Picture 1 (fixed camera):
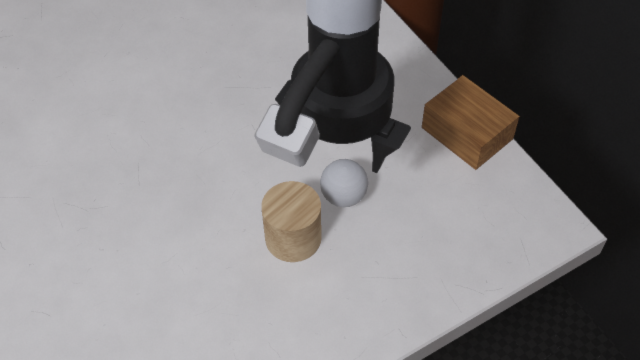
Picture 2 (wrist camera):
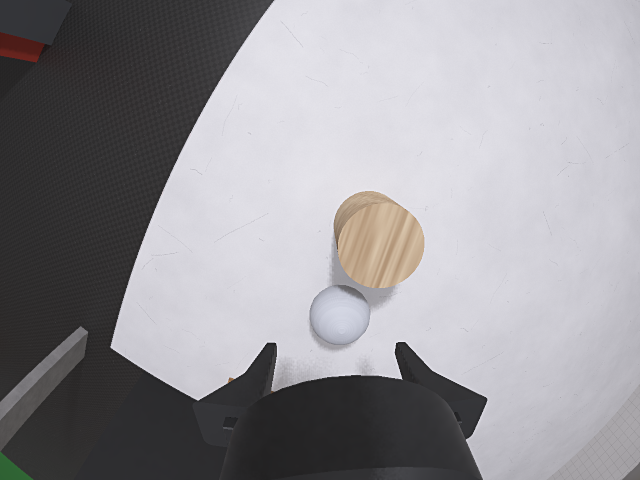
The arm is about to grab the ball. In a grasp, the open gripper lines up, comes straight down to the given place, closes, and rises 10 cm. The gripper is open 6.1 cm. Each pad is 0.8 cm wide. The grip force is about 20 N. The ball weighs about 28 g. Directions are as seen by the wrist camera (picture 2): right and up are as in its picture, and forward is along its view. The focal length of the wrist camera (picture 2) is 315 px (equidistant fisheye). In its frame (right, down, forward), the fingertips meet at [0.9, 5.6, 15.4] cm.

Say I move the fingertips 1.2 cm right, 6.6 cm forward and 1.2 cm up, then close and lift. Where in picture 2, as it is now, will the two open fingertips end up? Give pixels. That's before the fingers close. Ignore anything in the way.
[306, 302] and [391, 301]

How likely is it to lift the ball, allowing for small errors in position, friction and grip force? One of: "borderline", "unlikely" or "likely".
borderline
